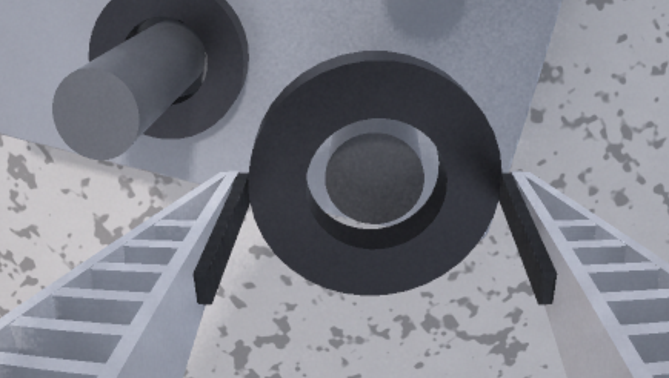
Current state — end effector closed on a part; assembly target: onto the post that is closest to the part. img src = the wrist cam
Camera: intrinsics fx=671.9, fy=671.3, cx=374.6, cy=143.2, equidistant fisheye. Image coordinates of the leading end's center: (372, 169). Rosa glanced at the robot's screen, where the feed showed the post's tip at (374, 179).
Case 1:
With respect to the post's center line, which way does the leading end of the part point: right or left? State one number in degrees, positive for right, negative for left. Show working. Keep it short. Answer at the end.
Leading end at (372, 169)
10 mm back along its center line: (378, 191)
If it were straight, that would be at (372, 191)
The difference has a component of 5.6 px right
At about 6.1 px/mm, that's 5.6 / 6.1 = 0.9 mm
Its back end leans asin(0.9 / 10) = 5° that way, so its leading end points left
Answer: -5

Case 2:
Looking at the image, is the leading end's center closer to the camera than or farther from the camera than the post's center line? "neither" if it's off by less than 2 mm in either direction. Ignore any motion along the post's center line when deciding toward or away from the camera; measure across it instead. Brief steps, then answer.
Leading end at (372, 169), post at (374, 179)
Gap along the axis ≈ 7.5 mm
Pushed straight on, it lands at (373, 154)
Its miss has a component of 25.6 px closer to the camera
Scale that way ≈ 4.89 px/mm
Offset = 25.6 / 4.89 = 5.2 mm
Answer: Closer
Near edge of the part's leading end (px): (373, 50)
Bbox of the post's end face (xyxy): [325, 132, 423, 223]
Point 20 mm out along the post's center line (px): (374, 227)
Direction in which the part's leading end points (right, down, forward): [-0.09, -0.33, 0.94]
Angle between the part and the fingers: 5 deg
